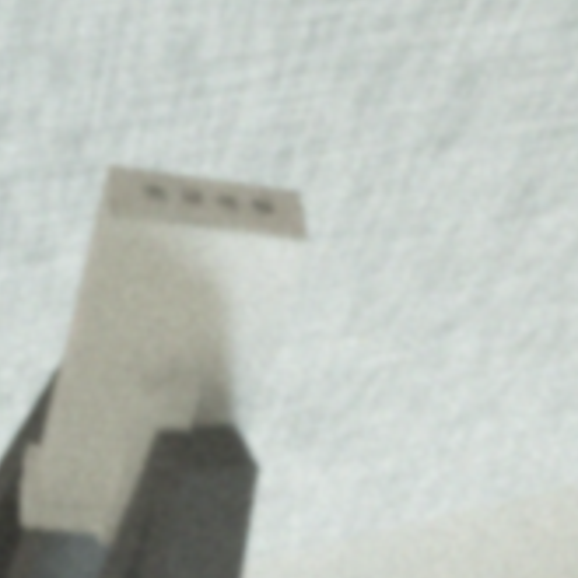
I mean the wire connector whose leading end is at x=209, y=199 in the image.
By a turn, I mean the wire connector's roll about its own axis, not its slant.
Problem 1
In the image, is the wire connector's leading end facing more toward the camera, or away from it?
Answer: toward

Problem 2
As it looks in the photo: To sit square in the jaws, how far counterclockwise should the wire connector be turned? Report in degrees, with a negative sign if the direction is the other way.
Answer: 19

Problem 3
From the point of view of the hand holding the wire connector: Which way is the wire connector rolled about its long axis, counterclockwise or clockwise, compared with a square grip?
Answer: counterclockwise
